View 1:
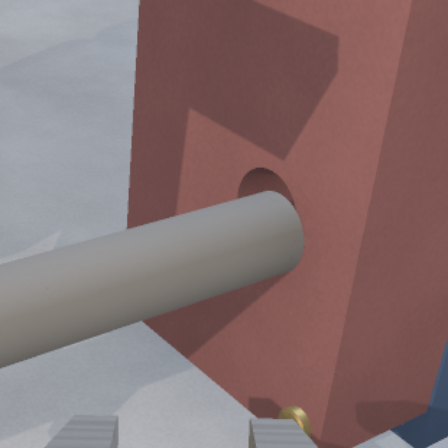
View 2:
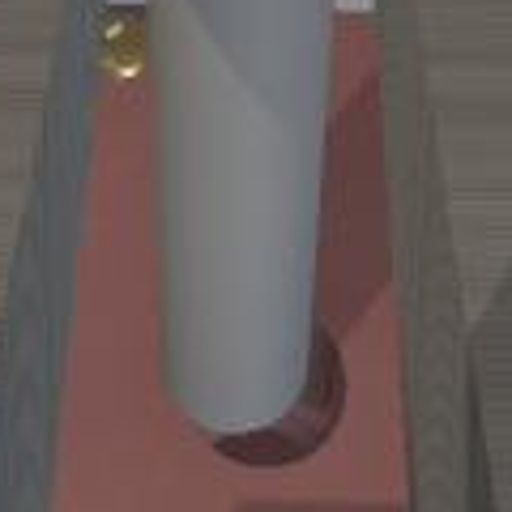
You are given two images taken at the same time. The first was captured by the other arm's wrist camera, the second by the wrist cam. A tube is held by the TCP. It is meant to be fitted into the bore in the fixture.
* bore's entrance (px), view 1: (266, 212)
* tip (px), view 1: (275, 232)
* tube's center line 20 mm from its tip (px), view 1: (176, 262)
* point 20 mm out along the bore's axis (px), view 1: (167, 241)
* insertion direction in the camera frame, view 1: [0.81, -0.29, 0.52]
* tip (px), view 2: (233, 356)
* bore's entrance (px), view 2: (264, 382)
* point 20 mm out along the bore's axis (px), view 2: (269, 272)
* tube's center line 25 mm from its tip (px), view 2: (236, 215)
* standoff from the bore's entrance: 0.2 mm
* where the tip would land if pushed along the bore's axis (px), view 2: (233, 357)
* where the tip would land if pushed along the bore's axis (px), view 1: (275, 231)
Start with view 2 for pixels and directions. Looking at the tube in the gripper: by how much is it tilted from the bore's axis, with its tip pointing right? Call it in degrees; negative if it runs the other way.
0
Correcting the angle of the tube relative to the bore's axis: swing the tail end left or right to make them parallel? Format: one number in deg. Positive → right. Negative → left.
0
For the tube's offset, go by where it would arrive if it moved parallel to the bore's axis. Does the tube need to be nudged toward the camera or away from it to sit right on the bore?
Toward it
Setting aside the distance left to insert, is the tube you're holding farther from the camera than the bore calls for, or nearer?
Farther
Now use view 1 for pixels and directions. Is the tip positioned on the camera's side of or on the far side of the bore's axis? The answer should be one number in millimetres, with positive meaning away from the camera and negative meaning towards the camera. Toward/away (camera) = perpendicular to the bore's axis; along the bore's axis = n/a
-1.0
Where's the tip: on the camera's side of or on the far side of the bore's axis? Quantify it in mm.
1.0 mm to the camera's side
